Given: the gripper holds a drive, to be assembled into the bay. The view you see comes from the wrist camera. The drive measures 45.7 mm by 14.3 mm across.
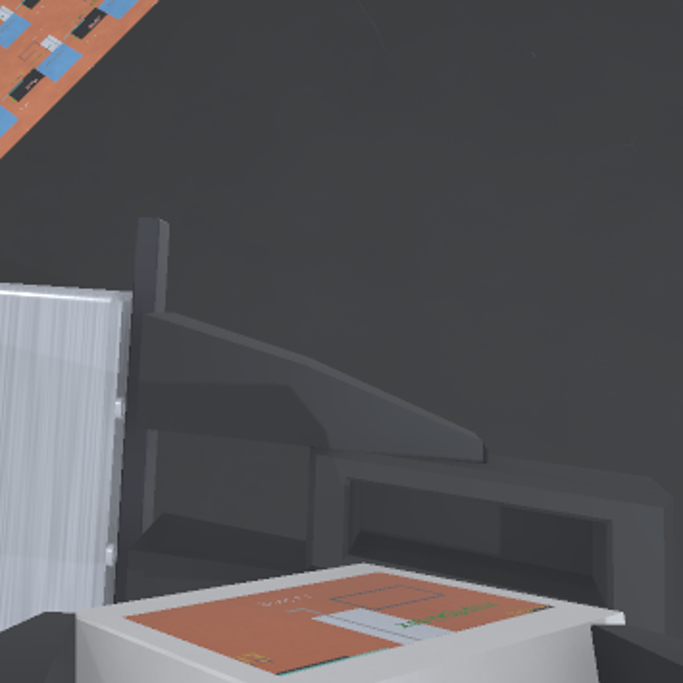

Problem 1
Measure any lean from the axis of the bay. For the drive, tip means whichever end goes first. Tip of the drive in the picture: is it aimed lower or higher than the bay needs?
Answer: lower
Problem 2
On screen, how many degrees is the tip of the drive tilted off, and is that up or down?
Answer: 3°, down
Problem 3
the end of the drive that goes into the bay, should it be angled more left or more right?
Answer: left
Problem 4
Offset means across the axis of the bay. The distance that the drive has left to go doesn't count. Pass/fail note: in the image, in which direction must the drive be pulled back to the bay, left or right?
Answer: Left
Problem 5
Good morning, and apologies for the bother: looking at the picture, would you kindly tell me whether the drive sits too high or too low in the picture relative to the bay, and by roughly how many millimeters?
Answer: Too low, by 7 mm
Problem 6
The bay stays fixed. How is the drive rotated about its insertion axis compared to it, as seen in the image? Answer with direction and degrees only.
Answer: counterclockwise 9 degrees
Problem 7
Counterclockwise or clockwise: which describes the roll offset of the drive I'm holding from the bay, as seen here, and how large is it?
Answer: Counterclockwise, 9°.
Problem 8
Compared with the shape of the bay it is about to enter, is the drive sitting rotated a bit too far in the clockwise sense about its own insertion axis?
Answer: No
